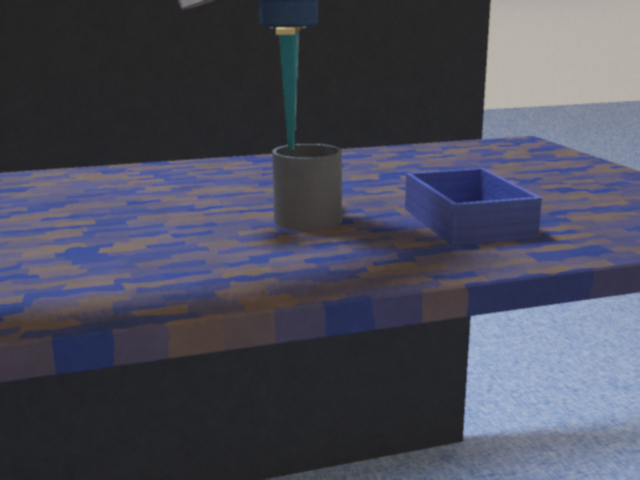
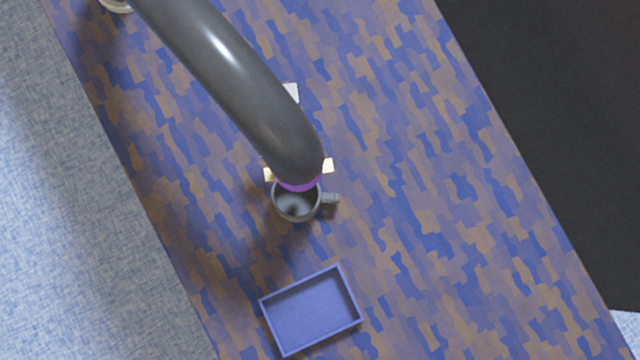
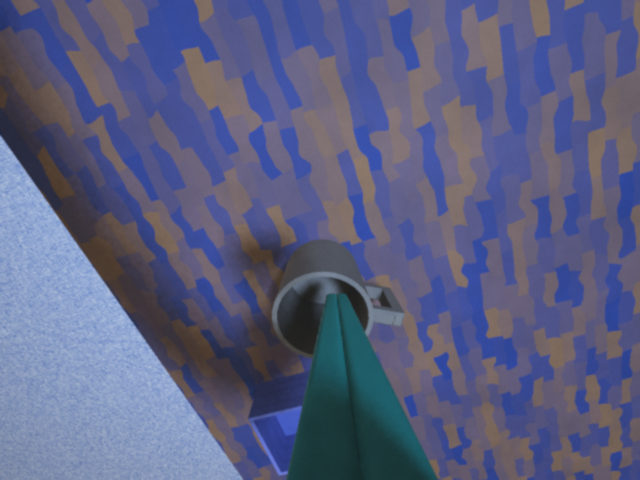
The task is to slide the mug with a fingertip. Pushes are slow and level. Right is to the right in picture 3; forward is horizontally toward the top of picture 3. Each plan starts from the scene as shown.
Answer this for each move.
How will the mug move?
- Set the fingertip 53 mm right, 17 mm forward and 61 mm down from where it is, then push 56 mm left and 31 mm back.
It slides, and turns counterclockwise by about 20° (seen from above).
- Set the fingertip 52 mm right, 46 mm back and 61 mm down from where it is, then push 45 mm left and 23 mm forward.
It slides along with almost no turn.
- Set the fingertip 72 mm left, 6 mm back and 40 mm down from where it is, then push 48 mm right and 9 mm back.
It slides along with almost no turn.
